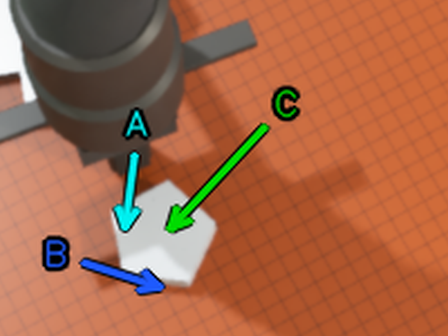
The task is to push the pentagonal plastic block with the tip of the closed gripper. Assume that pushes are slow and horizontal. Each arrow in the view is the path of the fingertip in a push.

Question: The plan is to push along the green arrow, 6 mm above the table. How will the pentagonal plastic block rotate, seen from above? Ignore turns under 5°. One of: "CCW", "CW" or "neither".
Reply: neither
